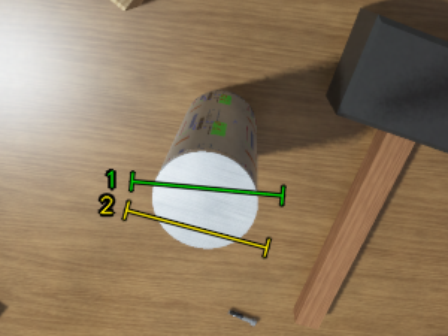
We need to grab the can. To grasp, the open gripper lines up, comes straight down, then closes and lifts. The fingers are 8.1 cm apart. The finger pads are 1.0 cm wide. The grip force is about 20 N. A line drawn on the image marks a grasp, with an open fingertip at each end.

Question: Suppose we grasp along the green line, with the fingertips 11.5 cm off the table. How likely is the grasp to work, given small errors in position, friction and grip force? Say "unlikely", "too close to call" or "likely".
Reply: likely
